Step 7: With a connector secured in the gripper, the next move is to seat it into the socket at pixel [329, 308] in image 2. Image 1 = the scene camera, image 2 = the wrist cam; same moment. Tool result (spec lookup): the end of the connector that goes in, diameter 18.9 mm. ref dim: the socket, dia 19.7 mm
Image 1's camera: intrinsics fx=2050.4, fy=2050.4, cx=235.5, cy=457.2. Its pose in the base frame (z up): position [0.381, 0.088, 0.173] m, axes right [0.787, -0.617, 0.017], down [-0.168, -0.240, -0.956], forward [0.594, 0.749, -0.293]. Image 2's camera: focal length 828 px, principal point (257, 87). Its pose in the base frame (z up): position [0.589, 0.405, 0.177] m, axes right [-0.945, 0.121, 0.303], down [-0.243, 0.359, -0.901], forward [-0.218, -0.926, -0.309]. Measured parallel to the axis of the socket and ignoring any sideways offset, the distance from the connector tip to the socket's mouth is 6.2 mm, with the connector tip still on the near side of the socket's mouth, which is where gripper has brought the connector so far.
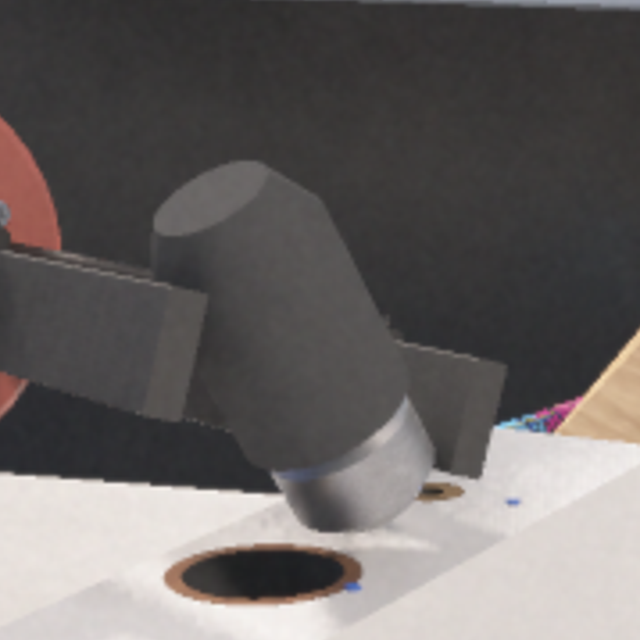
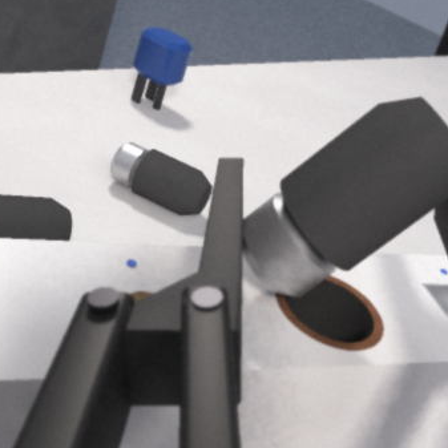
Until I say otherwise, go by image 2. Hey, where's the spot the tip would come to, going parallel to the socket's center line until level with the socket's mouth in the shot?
(252, 288)

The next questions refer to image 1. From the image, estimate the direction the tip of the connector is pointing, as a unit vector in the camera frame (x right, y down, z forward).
[0.44, 0.75, 0.49]

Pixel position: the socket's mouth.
(263, 573)

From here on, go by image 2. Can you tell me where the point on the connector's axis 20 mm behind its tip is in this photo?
(340, 205)

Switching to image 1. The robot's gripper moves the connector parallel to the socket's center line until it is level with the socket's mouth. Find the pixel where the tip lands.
(374, 545)

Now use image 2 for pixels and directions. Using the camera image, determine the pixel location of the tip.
(262, 264)

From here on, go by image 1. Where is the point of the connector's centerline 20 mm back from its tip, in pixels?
(304, 371)

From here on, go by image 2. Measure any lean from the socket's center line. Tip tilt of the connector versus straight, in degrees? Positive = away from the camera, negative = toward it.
-11°

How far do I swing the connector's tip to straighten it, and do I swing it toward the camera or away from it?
11°, away from the camera

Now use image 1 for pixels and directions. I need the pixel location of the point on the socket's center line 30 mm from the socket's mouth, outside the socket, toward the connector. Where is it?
(253, 326)

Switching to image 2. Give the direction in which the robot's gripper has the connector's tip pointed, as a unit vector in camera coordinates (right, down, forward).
[-0.75, 0.62, 0.23]

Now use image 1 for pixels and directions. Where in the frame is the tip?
(372, 497)

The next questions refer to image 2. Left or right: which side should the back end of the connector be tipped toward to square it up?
Left

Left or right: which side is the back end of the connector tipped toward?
Right

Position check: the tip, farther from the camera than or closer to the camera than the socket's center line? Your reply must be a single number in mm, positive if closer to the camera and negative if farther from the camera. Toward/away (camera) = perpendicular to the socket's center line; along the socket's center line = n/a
5.5

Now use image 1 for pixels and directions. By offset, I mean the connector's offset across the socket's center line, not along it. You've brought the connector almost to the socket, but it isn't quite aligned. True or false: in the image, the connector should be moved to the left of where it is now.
True

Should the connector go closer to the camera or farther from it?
Closer

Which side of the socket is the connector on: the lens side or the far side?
the far side
